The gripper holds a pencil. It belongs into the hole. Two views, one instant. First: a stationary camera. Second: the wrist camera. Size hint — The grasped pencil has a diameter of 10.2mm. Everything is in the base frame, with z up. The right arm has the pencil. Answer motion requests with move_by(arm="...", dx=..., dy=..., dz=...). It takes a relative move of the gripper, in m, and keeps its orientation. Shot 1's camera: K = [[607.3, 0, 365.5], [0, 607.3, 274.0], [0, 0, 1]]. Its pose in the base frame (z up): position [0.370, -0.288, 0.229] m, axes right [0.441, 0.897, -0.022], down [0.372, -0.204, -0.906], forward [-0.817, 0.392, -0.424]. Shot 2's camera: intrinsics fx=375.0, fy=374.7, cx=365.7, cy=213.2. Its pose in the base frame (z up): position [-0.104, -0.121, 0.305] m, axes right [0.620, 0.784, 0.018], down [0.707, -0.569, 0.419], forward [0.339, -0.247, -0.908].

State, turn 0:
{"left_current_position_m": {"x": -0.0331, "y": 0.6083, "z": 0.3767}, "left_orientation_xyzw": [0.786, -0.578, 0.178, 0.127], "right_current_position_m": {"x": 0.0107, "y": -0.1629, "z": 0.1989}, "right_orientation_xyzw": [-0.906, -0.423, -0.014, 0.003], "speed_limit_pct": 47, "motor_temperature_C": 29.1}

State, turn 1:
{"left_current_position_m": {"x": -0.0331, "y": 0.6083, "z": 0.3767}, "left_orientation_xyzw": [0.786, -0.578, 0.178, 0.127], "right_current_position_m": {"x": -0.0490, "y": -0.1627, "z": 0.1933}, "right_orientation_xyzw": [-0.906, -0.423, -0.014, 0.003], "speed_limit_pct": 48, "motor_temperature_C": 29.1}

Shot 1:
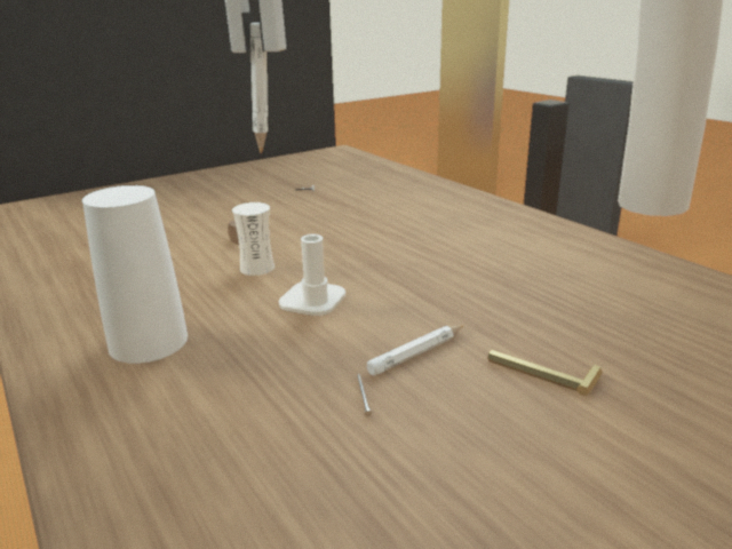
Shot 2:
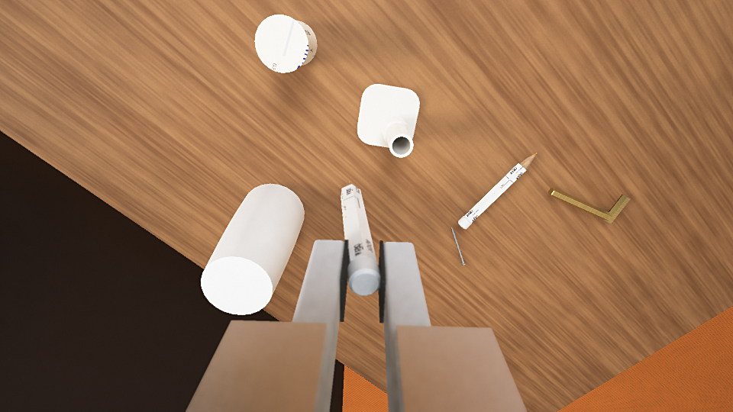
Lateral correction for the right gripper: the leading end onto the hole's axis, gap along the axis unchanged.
move_by(arm="right", dx=0.0194, dy=0.0275, dz=0.0000)

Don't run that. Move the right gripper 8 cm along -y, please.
move_by(arm="right", dx=0.0000, dy=-0.0800, dz=0.0000)
